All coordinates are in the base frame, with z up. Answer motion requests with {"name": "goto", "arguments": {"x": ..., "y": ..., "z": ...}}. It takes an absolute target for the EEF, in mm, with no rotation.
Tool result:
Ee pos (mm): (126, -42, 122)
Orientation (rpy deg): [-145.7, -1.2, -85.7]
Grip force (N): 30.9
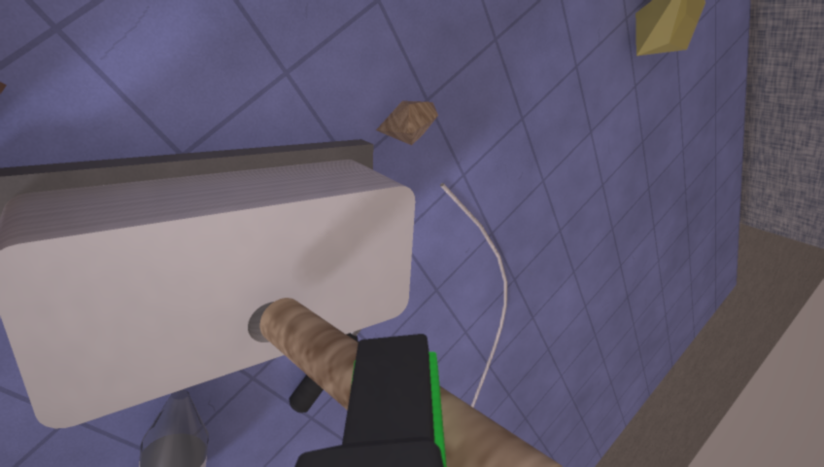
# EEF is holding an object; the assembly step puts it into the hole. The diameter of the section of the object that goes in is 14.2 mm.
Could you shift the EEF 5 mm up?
{"name": "goto", "arguments": {"x": 126, "y": -42, "z": 127}}
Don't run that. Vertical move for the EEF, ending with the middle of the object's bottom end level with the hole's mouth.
{"name": "goto", "arguments": {"x": 126, "y": -42, "z": 115}}
